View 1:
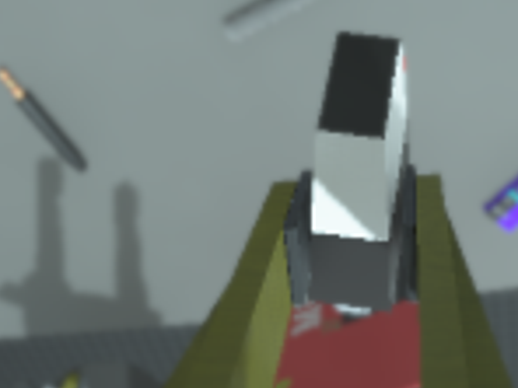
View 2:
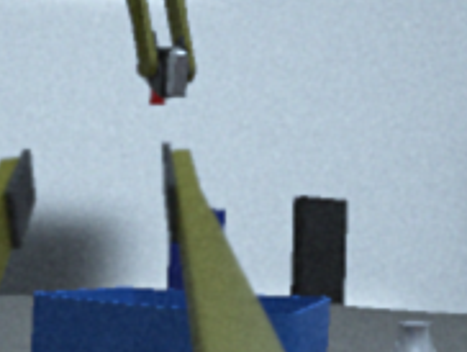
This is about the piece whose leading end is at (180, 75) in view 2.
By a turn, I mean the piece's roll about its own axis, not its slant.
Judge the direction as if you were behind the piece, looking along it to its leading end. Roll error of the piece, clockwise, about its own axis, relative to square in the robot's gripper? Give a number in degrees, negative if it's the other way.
9

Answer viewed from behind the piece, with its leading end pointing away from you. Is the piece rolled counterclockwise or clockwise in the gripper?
clockwise

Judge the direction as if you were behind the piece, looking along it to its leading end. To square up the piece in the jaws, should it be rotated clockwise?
no
